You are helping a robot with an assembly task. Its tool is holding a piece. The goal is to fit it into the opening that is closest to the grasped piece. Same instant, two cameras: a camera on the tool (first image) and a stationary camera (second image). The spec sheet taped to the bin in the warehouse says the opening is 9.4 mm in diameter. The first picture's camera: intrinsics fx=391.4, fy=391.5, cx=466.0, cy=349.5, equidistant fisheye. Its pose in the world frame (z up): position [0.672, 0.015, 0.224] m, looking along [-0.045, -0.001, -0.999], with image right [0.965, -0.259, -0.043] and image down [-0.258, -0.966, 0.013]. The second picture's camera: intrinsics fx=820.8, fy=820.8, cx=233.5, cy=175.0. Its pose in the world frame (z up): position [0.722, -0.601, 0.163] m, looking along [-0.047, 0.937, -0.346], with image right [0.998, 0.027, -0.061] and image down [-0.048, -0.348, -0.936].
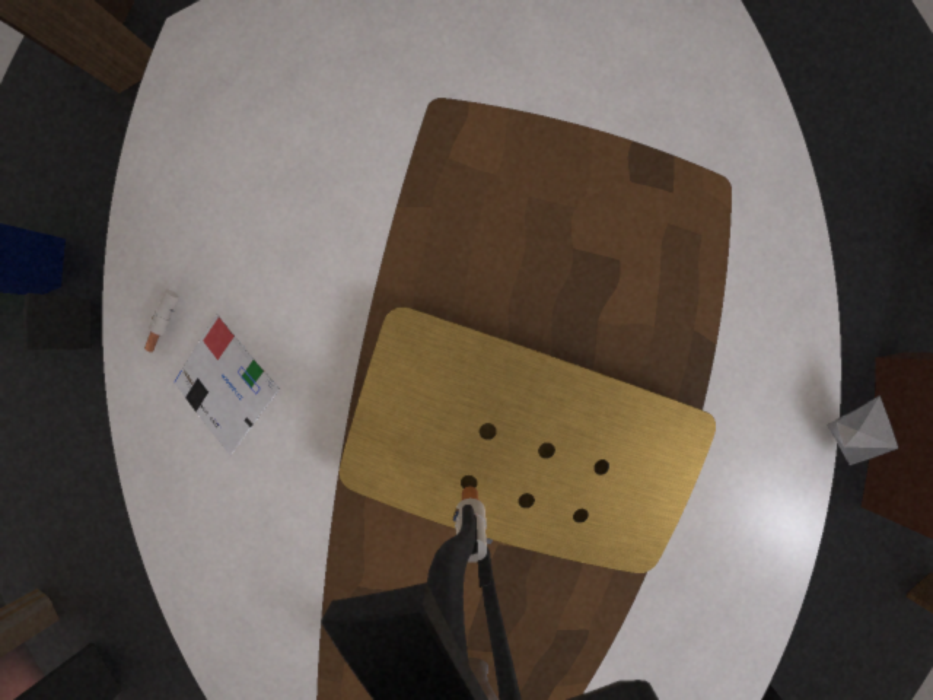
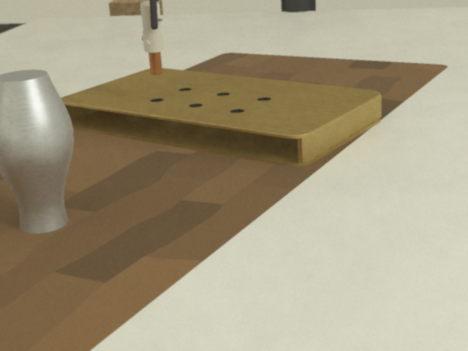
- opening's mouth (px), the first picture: (468, 482)
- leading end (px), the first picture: (469, 493)
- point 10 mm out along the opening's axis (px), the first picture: (468, 489)
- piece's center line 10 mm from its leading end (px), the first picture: (470, 503)
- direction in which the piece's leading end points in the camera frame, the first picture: [-0.01, -0.14, 0.99]
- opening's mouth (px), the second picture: (156, 100)
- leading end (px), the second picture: (156, 73)
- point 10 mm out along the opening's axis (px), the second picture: (155, 86)
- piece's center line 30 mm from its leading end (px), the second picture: (152, 30)
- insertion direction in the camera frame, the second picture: [0.06, 0.94, 0.35]
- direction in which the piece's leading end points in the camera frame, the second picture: [0.05, 0.88, 0.47]
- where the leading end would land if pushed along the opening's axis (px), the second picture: (159, 99)
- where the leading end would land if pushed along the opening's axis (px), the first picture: (471, 480)

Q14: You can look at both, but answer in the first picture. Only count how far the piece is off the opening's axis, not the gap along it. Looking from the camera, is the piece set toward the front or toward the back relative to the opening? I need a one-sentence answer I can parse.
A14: It is set toward the front.

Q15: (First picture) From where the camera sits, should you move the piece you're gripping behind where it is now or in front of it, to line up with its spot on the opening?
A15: Behind

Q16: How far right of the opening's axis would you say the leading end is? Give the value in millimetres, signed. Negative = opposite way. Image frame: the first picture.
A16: 1.1
